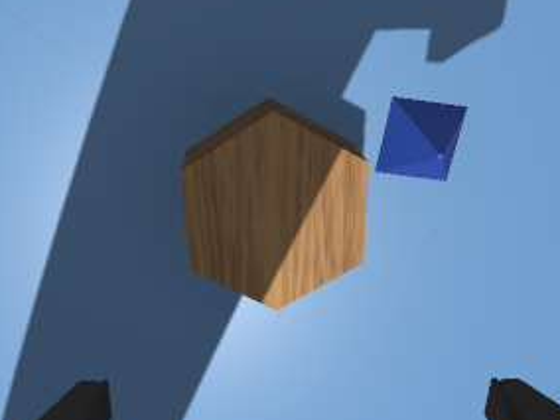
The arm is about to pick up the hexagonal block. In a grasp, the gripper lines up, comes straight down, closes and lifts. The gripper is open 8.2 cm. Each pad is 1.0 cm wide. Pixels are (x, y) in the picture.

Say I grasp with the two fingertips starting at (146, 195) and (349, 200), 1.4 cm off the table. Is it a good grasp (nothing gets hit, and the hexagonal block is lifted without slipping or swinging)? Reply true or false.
false
